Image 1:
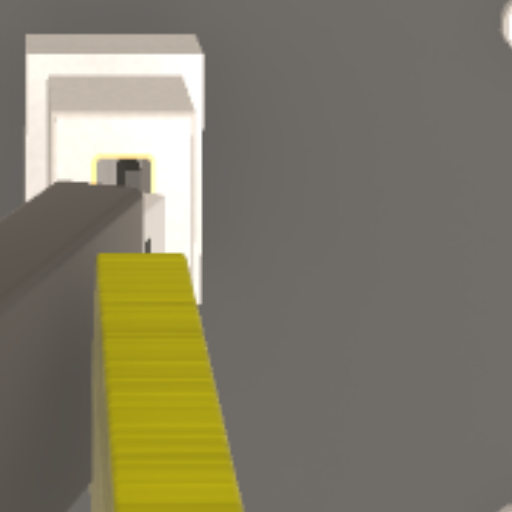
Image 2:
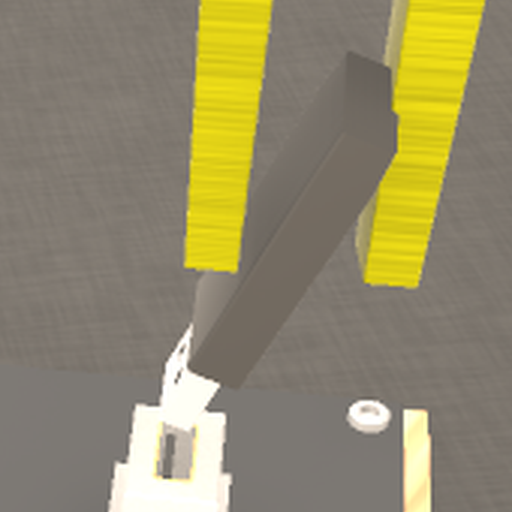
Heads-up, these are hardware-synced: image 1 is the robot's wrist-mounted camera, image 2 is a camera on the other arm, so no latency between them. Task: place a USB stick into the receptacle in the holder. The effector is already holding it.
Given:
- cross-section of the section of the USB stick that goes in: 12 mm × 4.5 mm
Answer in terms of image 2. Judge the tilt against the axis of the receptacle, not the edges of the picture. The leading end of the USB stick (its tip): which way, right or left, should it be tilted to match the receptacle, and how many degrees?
Right, 20°

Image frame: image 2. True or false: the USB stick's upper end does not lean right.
false

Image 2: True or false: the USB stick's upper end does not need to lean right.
true

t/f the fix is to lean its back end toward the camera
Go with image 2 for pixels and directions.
false

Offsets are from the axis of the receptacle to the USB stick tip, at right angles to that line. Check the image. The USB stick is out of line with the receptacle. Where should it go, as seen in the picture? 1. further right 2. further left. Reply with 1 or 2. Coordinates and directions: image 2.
1
